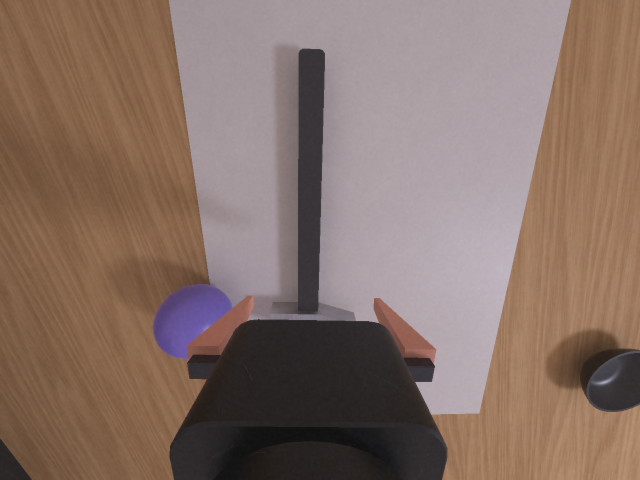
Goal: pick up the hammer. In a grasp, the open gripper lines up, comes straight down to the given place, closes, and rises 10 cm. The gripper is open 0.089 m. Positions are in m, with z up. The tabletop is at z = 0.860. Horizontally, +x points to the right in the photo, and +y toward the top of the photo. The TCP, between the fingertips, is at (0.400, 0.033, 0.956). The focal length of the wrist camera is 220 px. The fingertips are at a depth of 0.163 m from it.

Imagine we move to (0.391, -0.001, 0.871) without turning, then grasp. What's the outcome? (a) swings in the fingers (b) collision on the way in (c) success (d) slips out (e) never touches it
c

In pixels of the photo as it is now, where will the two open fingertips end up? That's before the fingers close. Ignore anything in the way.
(268, 288) and (346, 290)

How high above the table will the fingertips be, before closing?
0.011 m
